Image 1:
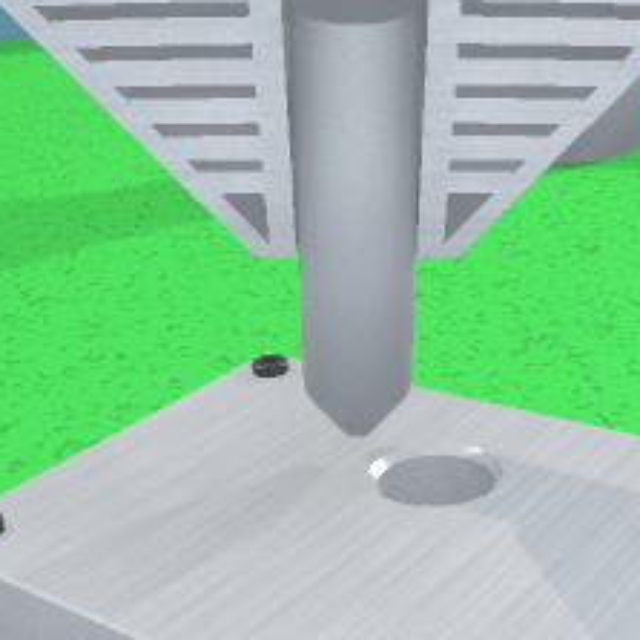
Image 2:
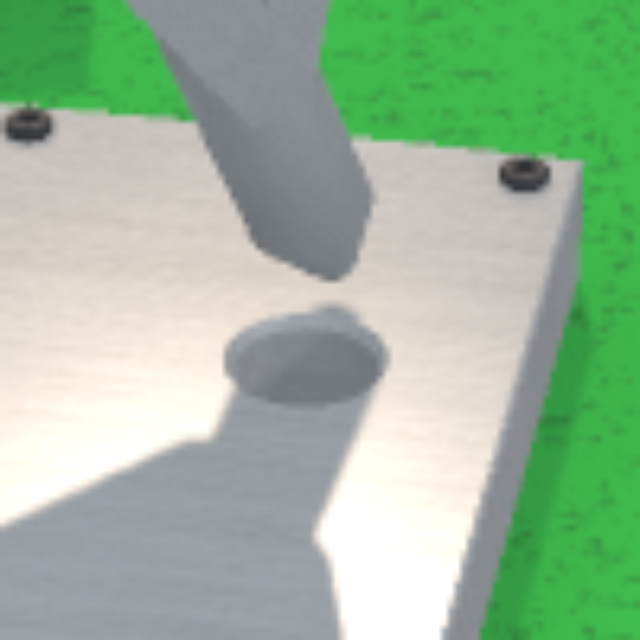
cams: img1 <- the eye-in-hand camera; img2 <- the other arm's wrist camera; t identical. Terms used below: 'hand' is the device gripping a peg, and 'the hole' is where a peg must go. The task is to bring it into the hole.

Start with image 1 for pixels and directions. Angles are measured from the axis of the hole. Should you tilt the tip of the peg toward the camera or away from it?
toward
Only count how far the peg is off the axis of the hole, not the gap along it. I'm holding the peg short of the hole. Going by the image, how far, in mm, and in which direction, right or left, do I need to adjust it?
9 mm, right
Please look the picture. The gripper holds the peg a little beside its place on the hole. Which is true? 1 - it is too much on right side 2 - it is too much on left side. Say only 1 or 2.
2
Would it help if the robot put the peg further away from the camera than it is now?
No
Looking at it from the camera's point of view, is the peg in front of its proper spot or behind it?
behind
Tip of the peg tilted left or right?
Left
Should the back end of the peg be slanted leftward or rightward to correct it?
It should be slanted leftward.
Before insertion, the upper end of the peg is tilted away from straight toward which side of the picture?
Right
